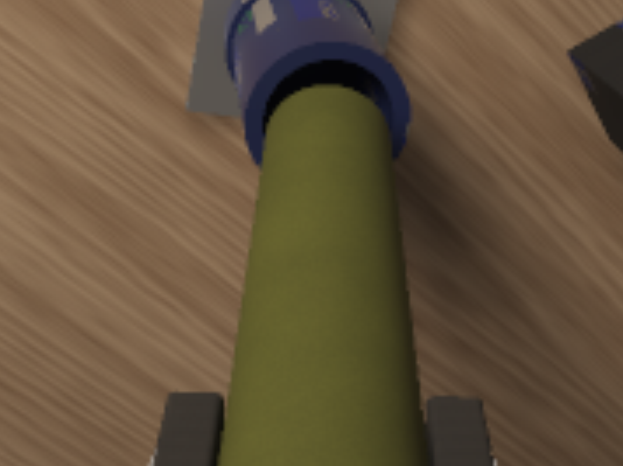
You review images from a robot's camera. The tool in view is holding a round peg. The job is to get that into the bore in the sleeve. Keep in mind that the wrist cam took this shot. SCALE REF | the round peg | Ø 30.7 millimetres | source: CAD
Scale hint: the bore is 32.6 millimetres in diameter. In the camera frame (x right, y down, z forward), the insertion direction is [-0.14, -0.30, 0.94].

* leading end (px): [327, 141]
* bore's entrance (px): [328, 121]
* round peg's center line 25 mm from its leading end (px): [327, 198]
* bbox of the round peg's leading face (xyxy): [265, 85, 389, 194]
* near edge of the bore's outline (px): [307, 63]
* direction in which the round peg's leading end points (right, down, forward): [0.02, -0.38, 0.92]
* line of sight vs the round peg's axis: 29°
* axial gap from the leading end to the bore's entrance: 3 mm
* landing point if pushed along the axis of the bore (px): [326, 136]

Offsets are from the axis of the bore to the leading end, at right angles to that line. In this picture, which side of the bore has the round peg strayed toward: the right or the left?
It has strayed toward the left.

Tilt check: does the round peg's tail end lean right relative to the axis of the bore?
no

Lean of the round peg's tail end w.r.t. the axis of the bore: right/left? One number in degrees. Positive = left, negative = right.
10

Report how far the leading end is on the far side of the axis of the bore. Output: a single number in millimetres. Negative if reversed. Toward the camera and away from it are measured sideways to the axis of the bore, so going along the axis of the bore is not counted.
4
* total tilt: 10°
